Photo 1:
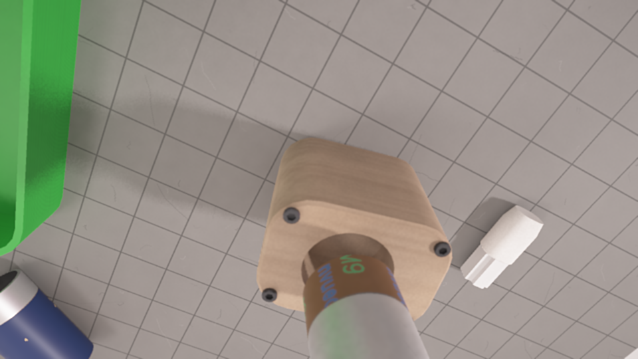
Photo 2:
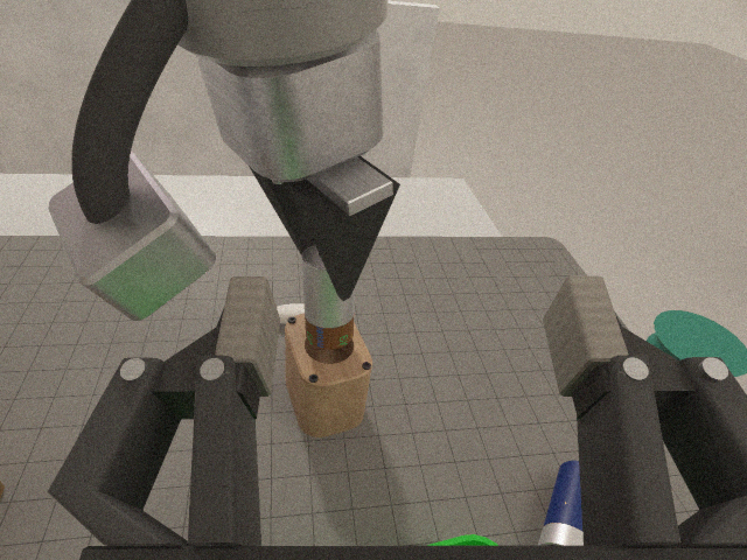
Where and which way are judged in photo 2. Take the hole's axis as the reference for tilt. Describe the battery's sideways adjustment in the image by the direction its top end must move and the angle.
Right, 4°
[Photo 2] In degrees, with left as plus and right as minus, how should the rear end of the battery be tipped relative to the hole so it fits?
-4°
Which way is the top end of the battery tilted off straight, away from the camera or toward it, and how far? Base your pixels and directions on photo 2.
Away from the camera, 6 degrees
